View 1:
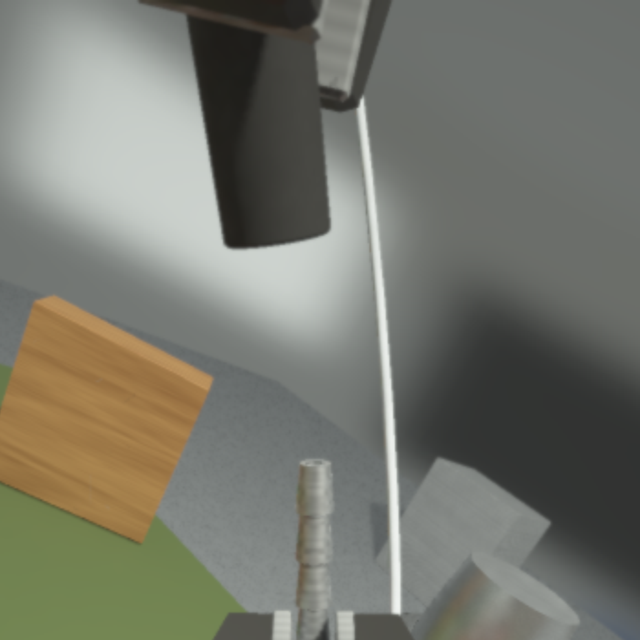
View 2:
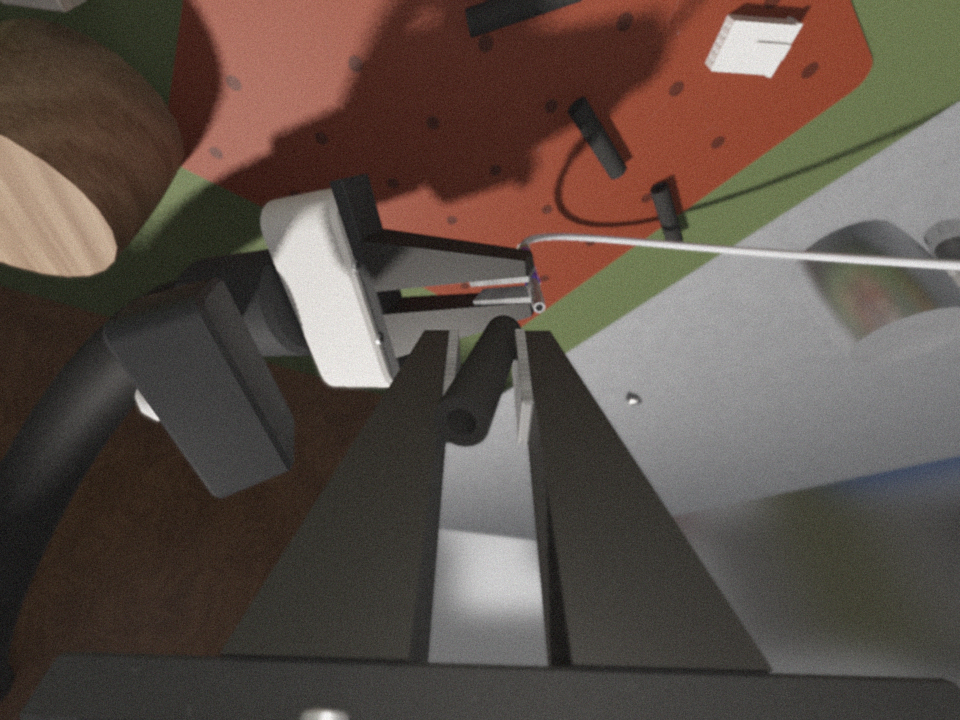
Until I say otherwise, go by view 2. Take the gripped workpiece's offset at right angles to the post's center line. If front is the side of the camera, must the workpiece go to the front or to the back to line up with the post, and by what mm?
To the back, 4.1 mm.
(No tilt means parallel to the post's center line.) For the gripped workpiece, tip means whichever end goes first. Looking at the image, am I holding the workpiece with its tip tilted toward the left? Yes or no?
No
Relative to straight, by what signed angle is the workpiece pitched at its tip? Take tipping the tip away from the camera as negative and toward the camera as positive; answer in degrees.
-7.5°
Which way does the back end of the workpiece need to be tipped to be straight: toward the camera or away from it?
The back end needs to be tipped away from the camera.
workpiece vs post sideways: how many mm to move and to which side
11.6 mm, right
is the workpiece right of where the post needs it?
no
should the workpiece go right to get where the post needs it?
yes
